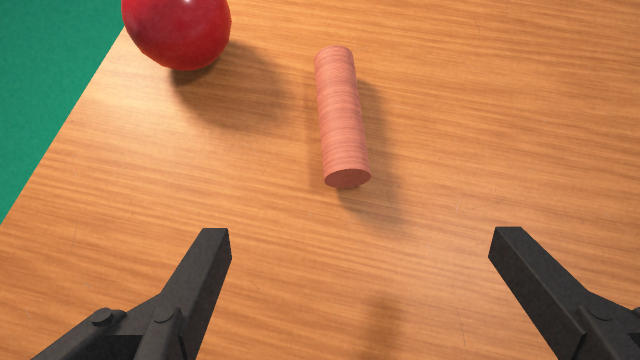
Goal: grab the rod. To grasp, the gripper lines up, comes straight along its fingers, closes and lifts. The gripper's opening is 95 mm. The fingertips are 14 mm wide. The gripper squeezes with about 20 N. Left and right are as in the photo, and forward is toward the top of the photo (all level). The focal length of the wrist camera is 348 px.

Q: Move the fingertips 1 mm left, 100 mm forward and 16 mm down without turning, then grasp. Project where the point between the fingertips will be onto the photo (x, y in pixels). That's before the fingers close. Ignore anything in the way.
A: [346, 63]

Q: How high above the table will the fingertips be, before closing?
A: 54 mm

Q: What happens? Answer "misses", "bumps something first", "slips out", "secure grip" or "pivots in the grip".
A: misses

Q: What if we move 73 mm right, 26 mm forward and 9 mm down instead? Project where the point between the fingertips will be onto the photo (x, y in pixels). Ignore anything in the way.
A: [530, 188]

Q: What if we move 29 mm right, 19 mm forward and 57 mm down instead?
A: [402, 234]

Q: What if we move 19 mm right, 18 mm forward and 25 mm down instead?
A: [395, 217]
